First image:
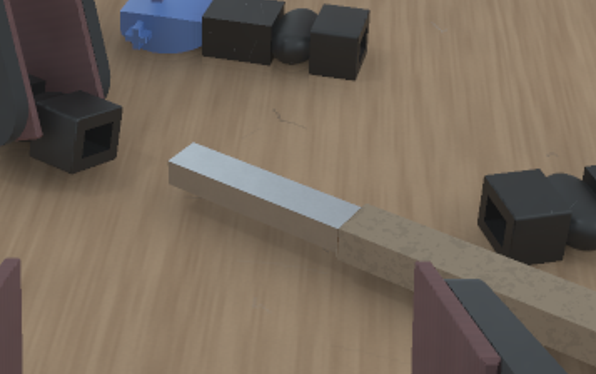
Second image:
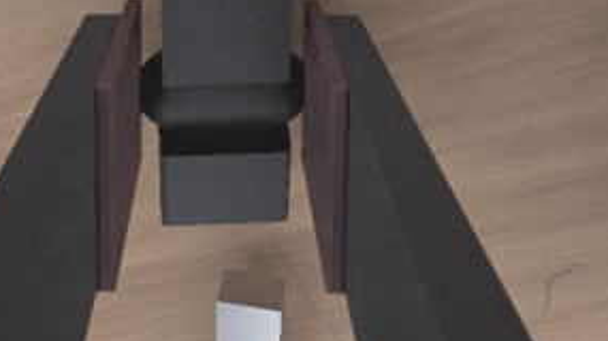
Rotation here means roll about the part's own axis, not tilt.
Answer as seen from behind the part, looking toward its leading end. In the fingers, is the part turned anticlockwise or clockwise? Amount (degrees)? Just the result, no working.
Anticlockwise, 4 deg
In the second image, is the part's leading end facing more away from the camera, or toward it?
Away
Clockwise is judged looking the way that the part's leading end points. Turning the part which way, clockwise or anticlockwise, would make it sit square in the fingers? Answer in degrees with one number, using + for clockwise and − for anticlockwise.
4
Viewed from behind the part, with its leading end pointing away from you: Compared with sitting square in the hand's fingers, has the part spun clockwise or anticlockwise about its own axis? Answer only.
Anticlockwise
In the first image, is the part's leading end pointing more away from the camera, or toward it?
Toward
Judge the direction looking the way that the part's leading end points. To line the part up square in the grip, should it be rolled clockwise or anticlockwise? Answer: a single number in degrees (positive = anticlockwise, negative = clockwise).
-4
